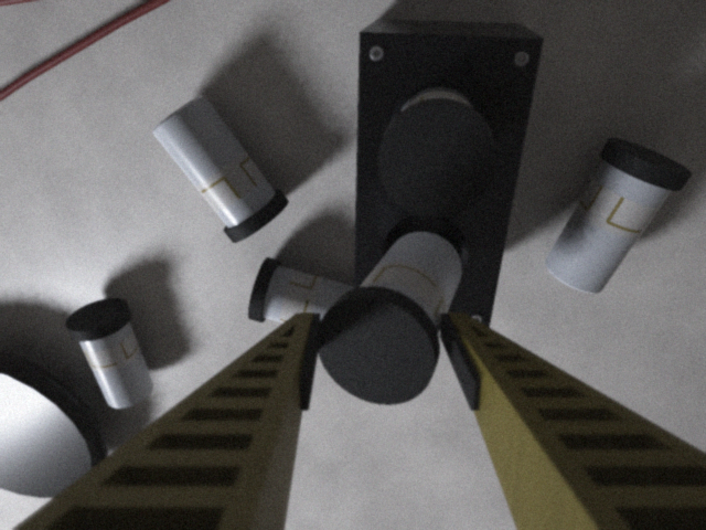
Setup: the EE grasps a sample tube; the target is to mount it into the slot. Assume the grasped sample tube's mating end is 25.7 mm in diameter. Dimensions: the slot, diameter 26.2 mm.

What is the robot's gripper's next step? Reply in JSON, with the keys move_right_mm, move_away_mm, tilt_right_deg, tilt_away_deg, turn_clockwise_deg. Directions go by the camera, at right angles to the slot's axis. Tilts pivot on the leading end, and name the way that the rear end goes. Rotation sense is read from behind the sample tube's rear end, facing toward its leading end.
{"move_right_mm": -0.1, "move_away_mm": -0.1, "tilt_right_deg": 12, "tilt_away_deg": 5, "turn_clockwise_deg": 0}
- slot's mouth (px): [424, 253]
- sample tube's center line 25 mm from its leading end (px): [405, 298]
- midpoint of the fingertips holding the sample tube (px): [380, 324]
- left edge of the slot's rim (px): [388, 251]
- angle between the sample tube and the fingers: 22 deg
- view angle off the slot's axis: 28 deg
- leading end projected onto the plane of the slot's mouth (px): [425, 253]
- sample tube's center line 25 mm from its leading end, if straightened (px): [421, 307]
